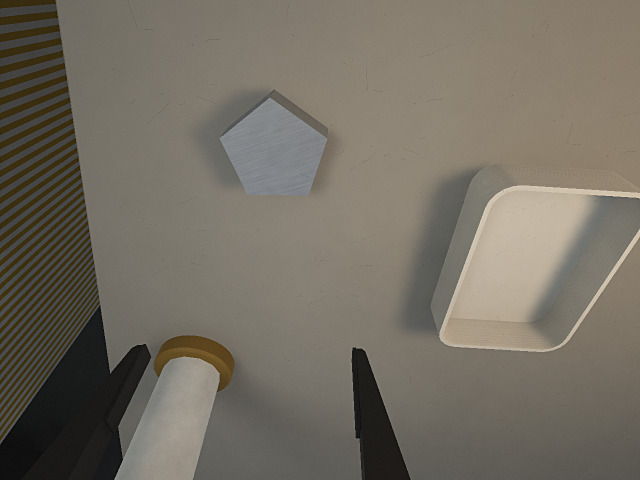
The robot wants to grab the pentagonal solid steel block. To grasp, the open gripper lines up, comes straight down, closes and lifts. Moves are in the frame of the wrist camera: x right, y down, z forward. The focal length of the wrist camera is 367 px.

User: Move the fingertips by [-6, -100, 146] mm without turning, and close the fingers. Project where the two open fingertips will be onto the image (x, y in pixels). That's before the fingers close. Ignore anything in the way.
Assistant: [229, 163] and [327, 163]

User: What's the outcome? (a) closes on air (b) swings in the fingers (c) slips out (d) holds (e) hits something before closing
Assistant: d
